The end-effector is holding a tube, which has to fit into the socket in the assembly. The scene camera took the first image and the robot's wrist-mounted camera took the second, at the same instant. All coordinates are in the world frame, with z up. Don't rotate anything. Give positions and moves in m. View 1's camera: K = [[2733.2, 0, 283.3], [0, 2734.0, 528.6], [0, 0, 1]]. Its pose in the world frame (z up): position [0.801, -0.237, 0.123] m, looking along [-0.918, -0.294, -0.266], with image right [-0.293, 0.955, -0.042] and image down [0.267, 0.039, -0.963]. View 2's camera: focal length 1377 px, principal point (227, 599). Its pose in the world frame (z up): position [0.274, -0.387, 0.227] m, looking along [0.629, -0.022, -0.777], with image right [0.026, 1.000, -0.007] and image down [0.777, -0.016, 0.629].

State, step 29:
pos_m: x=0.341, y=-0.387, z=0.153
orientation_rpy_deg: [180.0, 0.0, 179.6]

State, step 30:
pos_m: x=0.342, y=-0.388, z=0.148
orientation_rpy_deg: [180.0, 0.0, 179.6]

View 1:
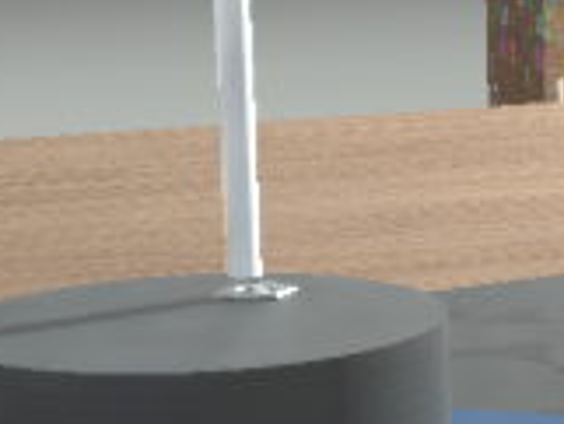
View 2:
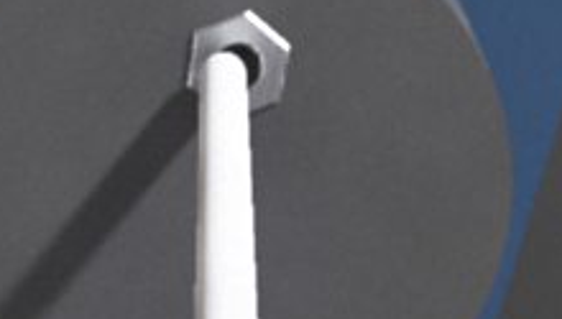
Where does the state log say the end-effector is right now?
x=0.342, y=-0.388, z=0.148

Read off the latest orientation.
[180.0, 0.0, 179.6]

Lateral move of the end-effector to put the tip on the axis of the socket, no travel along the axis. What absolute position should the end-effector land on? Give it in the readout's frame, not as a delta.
x=0.342, y=-0.386, z=0.148
